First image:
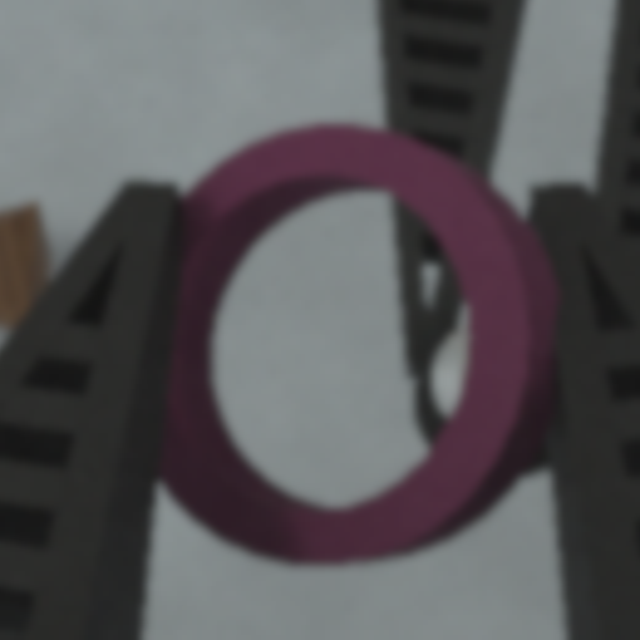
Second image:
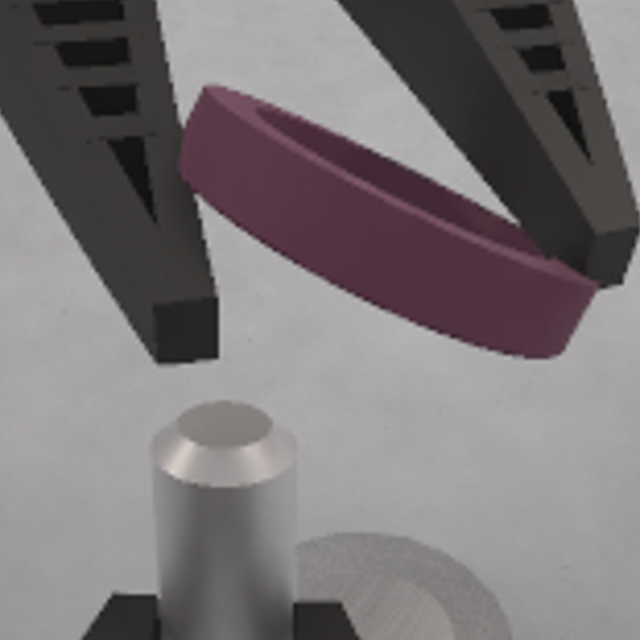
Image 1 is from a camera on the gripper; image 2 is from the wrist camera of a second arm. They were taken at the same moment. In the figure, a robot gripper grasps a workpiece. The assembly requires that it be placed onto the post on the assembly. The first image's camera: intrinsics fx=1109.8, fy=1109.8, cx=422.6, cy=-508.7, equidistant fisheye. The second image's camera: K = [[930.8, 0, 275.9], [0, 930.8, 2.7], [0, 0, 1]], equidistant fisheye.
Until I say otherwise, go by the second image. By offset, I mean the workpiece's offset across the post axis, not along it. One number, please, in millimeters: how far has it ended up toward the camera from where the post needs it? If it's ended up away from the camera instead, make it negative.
-1 mm
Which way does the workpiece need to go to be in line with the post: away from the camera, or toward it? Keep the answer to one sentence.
It needs to go toward the camera.
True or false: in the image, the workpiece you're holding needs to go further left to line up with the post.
True
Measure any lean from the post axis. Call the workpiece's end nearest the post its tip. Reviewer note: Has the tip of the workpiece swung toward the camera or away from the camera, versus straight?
The tip has swung 7.3° toward the camera.
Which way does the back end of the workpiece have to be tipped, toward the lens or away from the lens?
Toward the lens
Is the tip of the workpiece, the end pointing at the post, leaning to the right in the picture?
No
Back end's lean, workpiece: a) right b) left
a
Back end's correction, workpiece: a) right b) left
b
